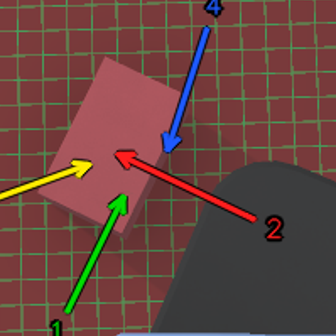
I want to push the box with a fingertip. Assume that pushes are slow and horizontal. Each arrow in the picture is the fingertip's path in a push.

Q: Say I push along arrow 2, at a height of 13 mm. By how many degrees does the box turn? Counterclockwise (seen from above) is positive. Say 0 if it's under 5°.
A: 0
